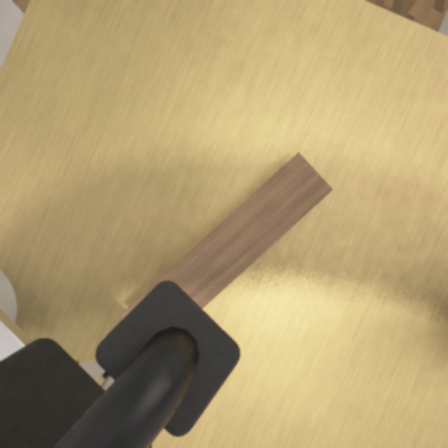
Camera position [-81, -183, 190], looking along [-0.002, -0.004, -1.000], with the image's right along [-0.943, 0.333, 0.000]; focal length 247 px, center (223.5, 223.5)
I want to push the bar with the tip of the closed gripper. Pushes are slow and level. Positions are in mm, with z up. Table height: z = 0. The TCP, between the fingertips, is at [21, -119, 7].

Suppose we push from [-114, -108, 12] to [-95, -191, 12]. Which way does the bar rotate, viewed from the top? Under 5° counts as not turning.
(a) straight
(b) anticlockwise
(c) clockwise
b
